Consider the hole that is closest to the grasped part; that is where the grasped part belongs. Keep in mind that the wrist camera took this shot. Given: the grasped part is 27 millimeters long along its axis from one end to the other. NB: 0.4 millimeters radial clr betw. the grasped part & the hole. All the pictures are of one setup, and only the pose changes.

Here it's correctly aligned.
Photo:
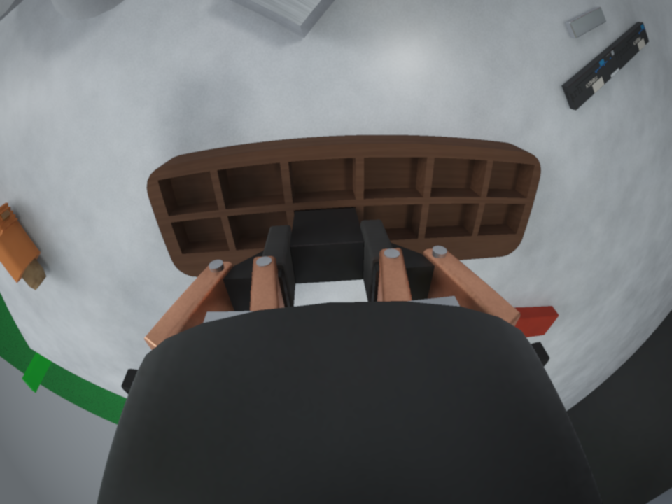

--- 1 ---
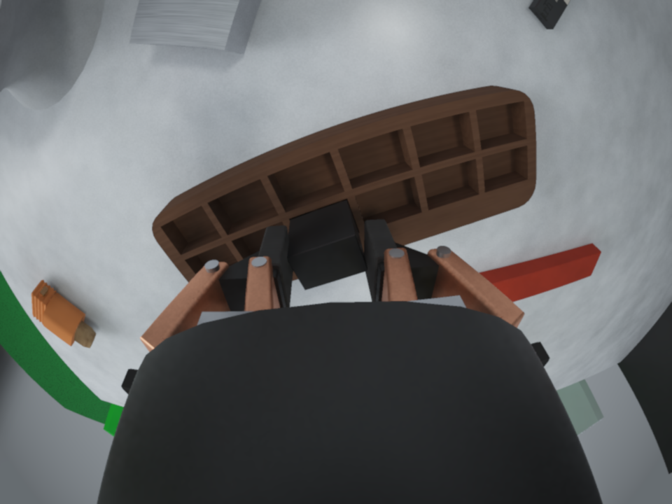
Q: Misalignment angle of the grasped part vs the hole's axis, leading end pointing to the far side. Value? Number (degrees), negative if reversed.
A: 0

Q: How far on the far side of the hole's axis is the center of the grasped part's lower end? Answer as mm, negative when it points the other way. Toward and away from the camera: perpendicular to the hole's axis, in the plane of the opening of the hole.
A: 0.0

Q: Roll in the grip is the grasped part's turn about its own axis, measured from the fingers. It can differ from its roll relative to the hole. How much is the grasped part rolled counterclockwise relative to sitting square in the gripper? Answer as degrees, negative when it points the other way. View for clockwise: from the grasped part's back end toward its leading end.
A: +17

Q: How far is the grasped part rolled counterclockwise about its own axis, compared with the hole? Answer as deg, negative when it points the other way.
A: 0

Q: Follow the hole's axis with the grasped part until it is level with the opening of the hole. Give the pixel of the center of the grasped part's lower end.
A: (324, 225)

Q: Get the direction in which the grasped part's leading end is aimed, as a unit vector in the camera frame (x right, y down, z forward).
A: [-0.07, -0.60, 0.80]
